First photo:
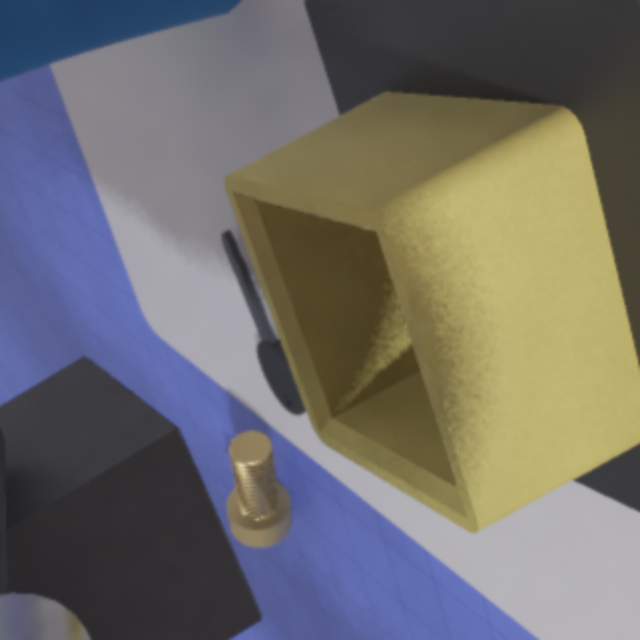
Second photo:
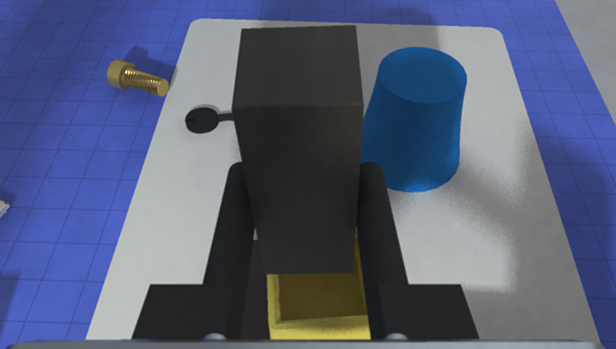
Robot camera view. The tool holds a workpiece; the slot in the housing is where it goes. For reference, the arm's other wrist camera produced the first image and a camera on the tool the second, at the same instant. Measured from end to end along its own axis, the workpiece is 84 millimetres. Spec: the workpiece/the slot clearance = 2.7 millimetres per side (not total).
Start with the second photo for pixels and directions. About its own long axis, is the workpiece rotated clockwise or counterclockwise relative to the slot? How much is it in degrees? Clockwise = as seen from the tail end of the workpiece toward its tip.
Clockwise, 4 degrees

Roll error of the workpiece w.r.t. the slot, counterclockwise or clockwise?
Clockwise

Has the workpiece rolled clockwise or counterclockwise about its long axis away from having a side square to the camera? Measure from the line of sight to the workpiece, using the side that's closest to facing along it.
Clockwise

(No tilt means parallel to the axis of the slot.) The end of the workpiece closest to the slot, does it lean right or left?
It leans right.

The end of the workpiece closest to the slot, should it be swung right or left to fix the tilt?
It should be swung left.

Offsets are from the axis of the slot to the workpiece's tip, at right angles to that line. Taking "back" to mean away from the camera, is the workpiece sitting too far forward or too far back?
too far forward

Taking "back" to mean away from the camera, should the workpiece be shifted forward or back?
back

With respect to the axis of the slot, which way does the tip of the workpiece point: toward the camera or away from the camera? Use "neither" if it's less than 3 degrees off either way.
neither

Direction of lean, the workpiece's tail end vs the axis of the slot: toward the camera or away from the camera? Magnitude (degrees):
Toward, 1 degree

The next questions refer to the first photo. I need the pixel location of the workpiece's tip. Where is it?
[173, 481]

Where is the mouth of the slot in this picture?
[343, 345]

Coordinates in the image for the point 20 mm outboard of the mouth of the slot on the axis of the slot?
[216, 414]

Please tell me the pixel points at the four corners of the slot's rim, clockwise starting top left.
[242, 205], [372, 242], [455, 501], [321, 424]

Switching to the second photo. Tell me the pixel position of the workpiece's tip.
[308, 236]

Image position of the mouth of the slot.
[322, 274]

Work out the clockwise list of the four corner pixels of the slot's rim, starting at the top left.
[276, 239], [359, 234], [372, 312], [279, 318]

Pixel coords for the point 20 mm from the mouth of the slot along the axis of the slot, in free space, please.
[323, 248]

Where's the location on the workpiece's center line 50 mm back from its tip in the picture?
[303, 149]

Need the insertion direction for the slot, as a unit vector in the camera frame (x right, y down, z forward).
[0.00, 0.65, 0.76]

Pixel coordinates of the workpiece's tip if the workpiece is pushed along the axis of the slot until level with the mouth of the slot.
[308, 275]

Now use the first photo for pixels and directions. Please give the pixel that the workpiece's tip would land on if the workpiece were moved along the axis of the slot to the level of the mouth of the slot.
[356, 382]
